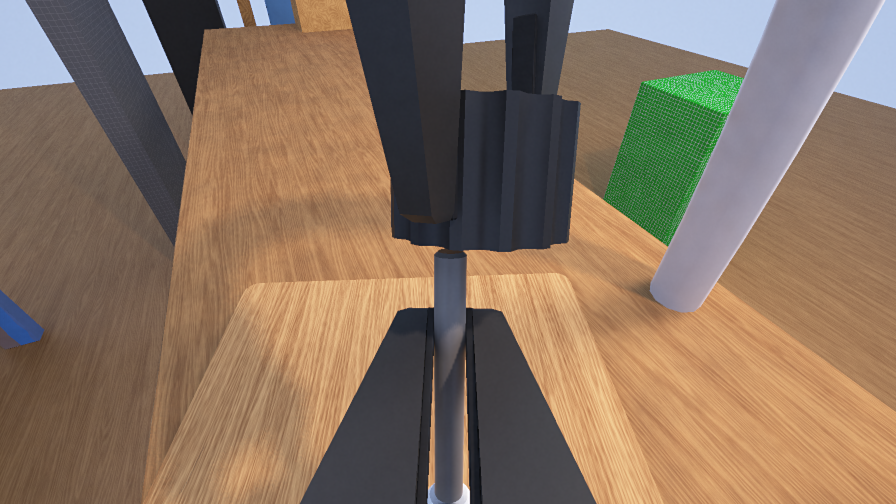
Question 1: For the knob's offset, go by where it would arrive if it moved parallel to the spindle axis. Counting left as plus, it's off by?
-4.5 mm

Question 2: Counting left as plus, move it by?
4.5 mm

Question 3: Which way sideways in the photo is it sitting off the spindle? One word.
right
